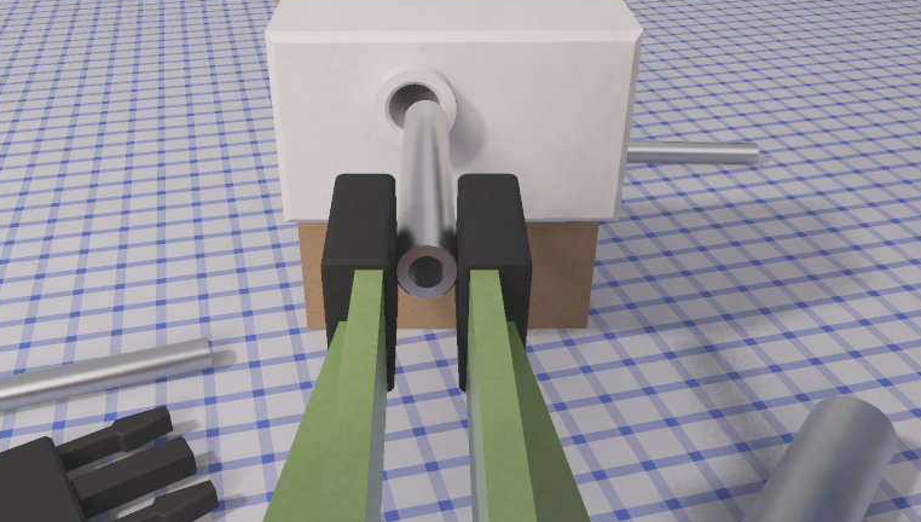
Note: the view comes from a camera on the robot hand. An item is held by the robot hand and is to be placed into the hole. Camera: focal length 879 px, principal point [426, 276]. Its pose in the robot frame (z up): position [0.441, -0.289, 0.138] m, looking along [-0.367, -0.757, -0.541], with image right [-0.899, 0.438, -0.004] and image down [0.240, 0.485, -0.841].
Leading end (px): [425, 121]
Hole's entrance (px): [414, 110]
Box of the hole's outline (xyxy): [389, 85, 440, 134]
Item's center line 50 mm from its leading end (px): [426, 251]
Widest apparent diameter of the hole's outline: 51 px
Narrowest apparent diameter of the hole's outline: 48 px
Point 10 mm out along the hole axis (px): [414, 131]
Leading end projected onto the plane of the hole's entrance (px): [425, 93]
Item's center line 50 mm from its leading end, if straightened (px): [426, 273]
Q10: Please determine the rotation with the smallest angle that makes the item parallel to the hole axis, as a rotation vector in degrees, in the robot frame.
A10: [-3, 2, 0]
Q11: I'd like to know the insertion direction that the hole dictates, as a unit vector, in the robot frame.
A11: [-0.44, -0.90, 0.00]
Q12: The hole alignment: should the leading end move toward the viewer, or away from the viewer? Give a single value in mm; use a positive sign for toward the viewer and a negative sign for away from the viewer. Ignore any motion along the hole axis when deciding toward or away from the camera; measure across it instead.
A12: -3
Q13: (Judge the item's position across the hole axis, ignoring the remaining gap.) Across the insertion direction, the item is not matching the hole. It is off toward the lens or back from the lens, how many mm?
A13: Toward the lens, 3 mm.
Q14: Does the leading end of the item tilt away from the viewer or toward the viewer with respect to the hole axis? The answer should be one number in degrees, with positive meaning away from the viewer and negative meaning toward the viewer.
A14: 4
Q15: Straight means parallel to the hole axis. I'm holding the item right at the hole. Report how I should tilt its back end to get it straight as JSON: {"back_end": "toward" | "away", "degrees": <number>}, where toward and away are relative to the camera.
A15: {"back_end": "away", "degrees": 4}
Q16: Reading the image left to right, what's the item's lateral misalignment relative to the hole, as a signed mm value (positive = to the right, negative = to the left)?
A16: +2 mm
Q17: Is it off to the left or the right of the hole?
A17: right
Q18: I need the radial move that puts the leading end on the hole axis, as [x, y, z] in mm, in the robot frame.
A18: [1.9, -0.9, -3.3]
